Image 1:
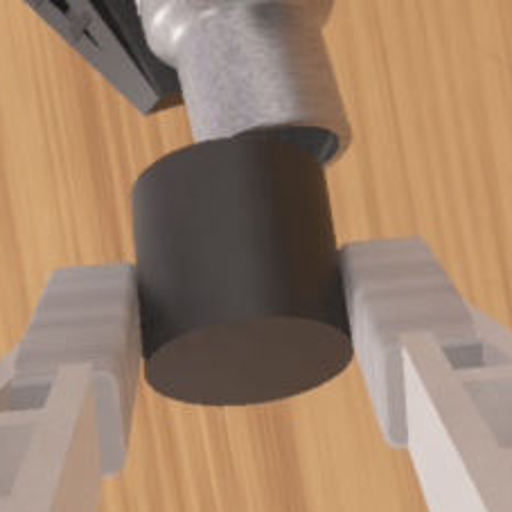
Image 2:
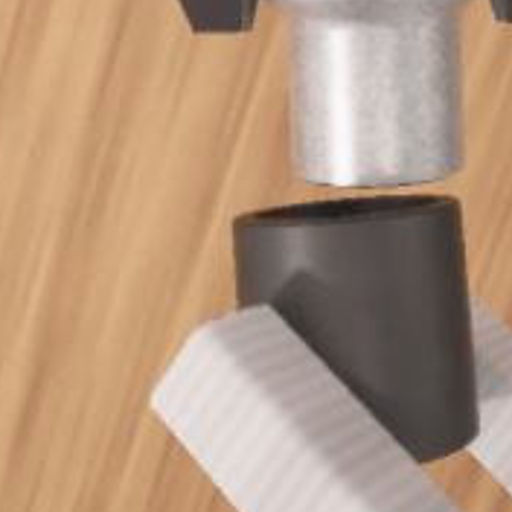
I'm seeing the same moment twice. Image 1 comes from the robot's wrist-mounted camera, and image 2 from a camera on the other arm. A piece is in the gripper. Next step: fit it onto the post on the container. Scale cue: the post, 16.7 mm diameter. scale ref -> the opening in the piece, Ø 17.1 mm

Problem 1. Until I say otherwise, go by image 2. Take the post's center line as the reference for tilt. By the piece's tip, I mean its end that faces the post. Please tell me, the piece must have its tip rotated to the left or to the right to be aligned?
To the right.
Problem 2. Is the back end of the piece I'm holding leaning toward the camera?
Yes.
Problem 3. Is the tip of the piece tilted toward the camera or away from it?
away
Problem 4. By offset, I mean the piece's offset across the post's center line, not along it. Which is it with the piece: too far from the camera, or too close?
Too close to the camera, 5.1 mm.
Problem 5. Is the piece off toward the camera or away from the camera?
toward the camera
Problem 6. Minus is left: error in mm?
-3.2 mm
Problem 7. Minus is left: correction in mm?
3.2 mm
